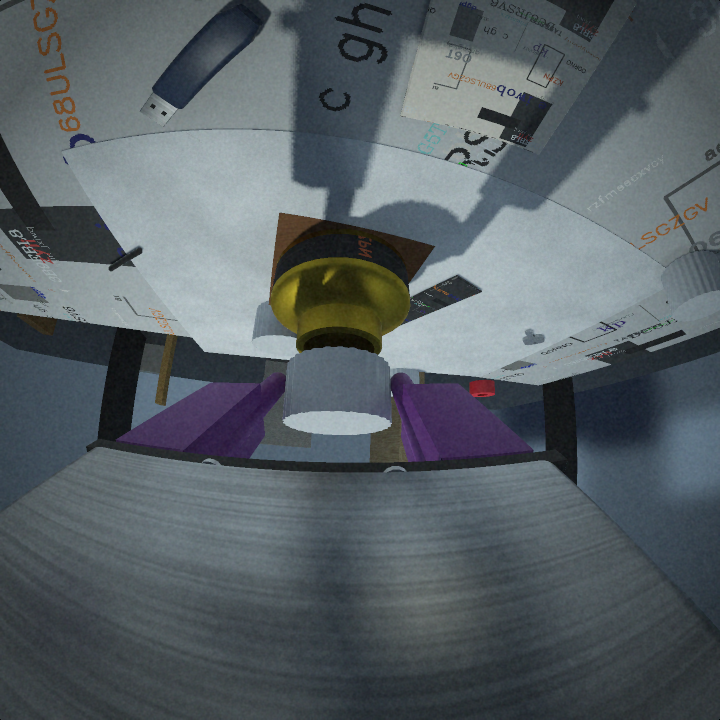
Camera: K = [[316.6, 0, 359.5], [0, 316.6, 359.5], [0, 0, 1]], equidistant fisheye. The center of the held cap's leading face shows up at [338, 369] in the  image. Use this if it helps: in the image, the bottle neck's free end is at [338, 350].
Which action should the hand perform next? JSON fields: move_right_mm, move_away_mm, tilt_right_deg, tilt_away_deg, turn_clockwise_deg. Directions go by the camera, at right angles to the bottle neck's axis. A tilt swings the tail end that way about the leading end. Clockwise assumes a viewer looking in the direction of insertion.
{"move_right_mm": -0.1, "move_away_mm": 0.0, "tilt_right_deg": 0, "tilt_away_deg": 0, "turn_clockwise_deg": 0}

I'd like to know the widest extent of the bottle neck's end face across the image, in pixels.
83

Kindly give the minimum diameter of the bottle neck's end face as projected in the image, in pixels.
37

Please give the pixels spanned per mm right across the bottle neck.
1.9

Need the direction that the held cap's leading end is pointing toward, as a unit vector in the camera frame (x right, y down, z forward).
[0.00, -0.91, 0.41]

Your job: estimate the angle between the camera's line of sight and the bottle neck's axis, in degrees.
64

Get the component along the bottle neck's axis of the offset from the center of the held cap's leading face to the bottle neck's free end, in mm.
10.9

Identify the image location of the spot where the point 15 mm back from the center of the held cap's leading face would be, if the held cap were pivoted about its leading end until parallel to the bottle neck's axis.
[337, 397]

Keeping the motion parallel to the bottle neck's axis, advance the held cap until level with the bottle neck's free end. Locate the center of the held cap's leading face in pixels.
[339, 350]

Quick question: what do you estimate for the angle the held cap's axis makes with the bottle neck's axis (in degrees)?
0
